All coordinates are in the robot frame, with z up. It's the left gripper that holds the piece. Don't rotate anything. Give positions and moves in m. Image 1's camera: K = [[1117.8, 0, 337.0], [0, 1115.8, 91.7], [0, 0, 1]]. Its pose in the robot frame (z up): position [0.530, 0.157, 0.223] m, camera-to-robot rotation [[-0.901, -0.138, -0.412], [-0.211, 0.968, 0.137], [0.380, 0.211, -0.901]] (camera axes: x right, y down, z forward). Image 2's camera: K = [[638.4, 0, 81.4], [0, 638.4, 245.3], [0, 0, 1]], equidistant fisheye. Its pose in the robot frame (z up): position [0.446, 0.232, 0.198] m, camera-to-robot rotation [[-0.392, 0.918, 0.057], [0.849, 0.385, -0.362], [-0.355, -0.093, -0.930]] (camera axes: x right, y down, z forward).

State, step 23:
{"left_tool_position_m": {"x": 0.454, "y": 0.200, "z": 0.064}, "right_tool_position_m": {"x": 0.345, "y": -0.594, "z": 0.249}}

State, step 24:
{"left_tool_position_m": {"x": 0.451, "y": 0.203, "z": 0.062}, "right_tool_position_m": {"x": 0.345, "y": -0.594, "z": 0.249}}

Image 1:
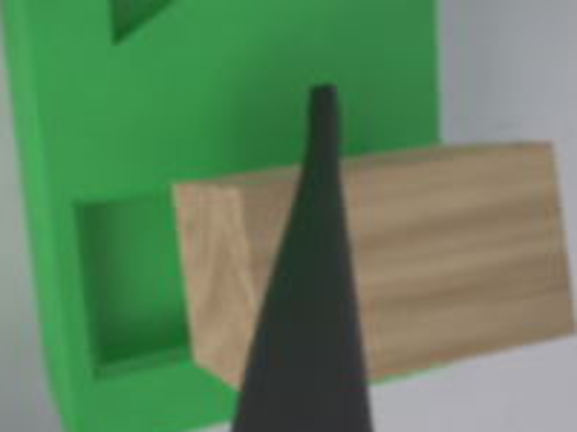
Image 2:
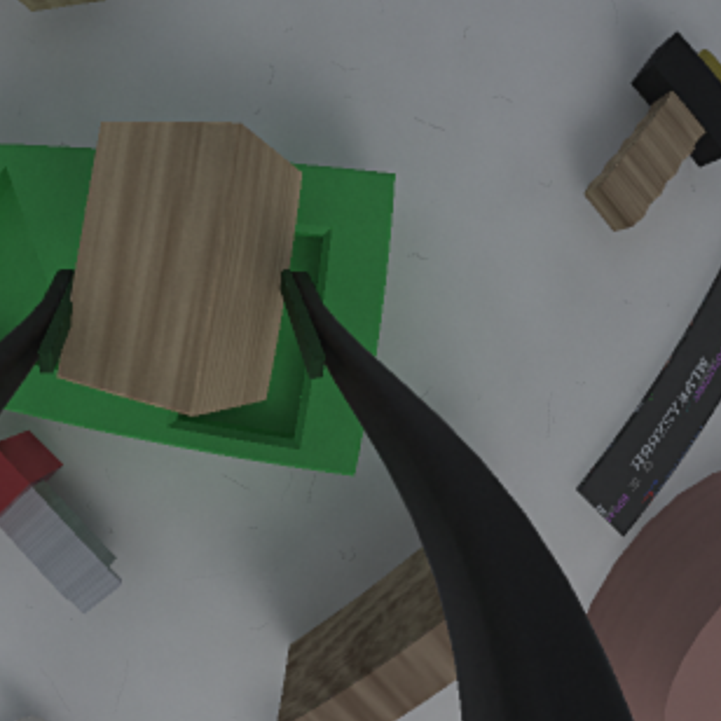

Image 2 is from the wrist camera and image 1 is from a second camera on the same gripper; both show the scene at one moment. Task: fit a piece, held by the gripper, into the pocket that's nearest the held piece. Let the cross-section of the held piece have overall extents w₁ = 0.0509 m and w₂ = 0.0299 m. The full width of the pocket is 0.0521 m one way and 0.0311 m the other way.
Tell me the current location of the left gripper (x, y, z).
{"x": 0.451, "y": 0.203, "z": 0.062}
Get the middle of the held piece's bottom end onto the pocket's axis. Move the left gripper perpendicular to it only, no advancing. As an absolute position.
{"x": 0.461, "y": 0.212, "z": 0.062}
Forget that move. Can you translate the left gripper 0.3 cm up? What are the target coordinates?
{"x": 0.451, "y": 0.203, "z": 0.065}
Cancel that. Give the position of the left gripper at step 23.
{"x": 0.454, "y": 0.200, "z": 0.064}
